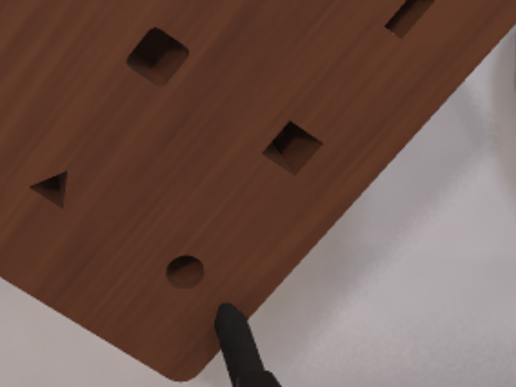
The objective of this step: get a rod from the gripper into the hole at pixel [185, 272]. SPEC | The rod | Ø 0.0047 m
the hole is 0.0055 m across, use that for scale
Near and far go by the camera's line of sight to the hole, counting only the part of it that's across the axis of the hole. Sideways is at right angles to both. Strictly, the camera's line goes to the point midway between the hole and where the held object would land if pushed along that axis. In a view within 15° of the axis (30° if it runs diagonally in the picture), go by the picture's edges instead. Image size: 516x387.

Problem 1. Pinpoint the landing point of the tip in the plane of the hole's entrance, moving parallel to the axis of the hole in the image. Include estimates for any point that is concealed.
(225, 307)

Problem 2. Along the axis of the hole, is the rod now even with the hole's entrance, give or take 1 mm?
Yes

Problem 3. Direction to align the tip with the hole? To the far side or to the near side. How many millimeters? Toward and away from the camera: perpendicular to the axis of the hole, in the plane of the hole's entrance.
8 mm to the near side

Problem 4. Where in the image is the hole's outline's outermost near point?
(179, 256)

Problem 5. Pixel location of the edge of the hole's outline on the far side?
(191, 287)

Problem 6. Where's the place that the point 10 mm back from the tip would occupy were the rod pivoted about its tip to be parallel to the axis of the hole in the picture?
(244, 353)

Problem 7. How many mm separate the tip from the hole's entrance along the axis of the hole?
0 mm

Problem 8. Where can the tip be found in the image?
(225, 308)

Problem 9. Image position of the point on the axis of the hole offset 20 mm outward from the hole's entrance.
(218, 365)

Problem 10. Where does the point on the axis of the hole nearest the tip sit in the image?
(185, 273)

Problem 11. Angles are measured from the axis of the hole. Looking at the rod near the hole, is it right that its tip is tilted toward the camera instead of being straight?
Yes

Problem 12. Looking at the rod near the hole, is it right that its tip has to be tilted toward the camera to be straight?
No

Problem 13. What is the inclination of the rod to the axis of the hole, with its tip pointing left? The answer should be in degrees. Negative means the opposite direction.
-3

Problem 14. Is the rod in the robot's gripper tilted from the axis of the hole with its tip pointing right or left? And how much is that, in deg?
3° right
